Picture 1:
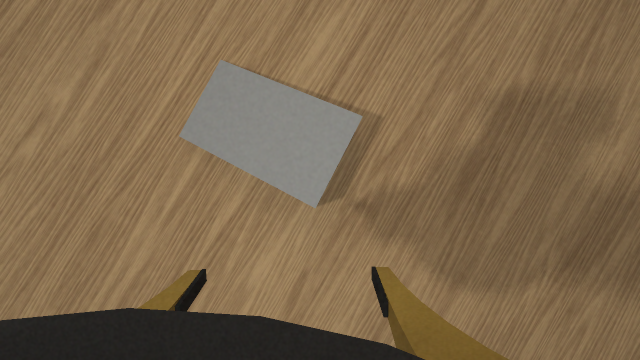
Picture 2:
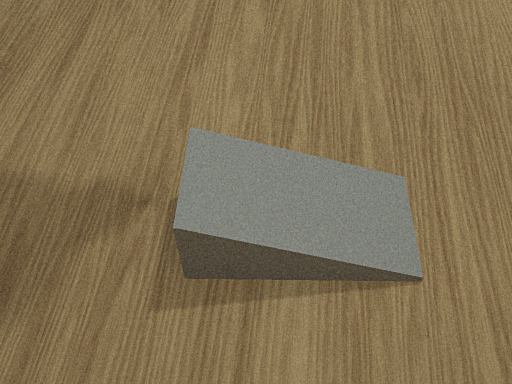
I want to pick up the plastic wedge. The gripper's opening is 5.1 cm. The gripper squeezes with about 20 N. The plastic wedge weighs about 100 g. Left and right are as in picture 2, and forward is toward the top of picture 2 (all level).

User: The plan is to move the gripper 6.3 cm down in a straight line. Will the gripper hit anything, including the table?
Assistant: No
